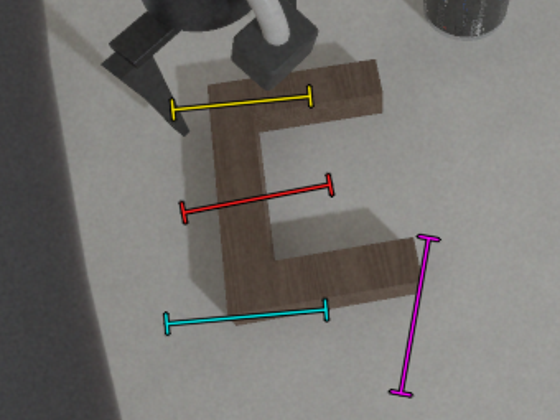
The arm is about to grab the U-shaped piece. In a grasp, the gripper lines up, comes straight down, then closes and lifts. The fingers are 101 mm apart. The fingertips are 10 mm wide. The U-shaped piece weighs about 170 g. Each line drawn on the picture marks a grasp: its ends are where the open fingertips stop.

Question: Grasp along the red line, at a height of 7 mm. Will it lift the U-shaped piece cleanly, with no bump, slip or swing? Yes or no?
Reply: Yes
